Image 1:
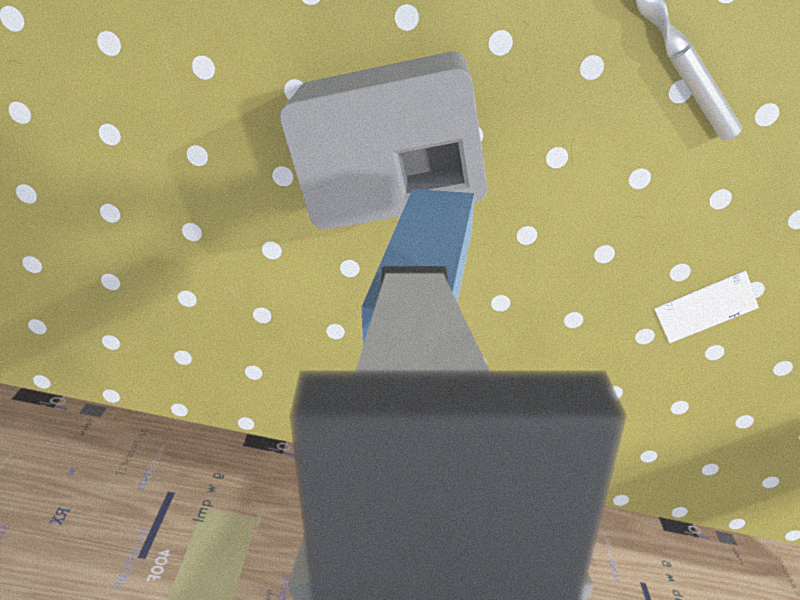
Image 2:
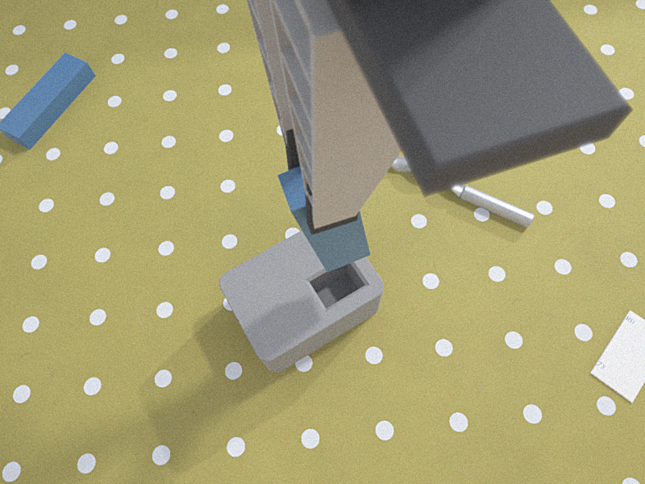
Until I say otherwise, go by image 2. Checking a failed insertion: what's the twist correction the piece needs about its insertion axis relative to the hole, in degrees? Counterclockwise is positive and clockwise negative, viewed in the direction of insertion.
12°
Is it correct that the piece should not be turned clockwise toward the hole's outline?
Yes
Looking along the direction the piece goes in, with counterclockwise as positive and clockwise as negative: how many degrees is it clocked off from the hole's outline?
-12°
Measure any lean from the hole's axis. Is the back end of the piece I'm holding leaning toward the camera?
Yes.
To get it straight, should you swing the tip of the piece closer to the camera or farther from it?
closer
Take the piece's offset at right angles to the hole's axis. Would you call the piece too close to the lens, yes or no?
No
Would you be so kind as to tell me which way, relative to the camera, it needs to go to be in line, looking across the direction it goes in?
Toward the camera
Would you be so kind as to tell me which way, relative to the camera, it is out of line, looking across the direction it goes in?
Away from the camera
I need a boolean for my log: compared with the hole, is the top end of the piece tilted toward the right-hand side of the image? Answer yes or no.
no
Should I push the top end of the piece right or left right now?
Right
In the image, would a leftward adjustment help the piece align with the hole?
Yes
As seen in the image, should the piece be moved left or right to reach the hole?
Left
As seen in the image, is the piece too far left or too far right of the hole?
Too far right
